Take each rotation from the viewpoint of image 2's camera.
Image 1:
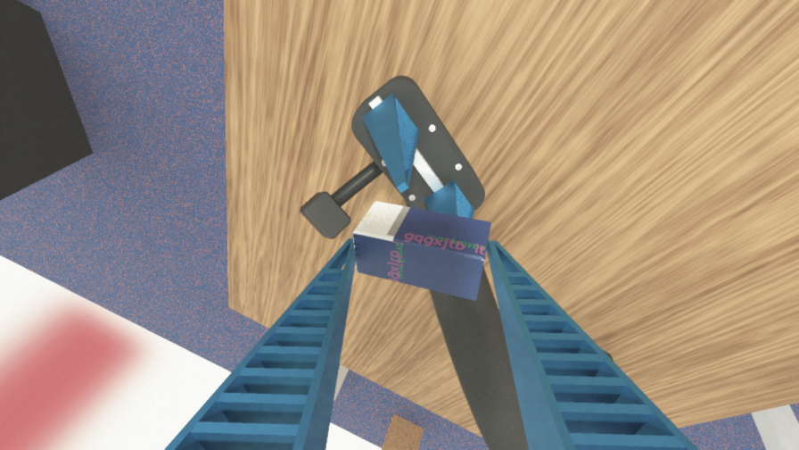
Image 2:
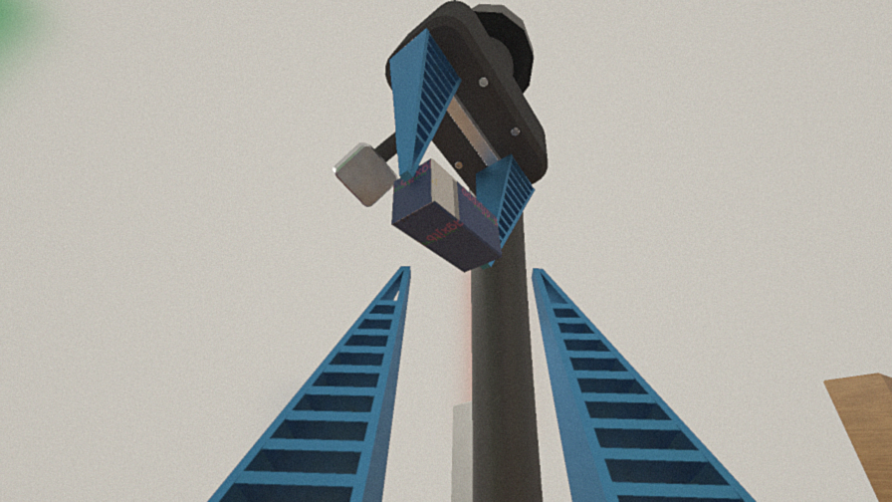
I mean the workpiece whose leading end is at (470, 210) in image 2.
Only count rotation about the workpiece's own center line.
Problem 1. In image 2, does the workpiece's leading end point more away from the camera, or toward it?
toward
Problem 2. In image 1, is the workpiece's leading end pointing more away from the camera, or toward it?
away
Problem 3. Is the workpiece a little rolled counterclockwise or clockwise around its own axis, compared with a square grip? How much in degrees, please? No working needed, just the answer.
counterclockwise, 16.6°
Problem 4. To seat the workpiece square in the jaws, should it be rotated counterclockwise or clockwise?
clockwise
